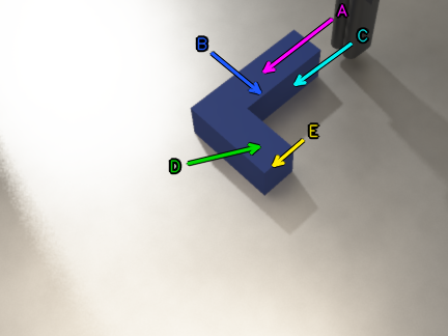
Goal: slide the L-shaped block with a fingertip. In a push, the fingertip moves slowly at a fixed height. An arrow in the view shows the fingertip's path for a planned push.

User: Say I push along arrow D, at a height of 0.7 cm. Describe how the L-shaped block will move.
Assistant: It slides, and turns counterclockwise by about 15° (seen from above).
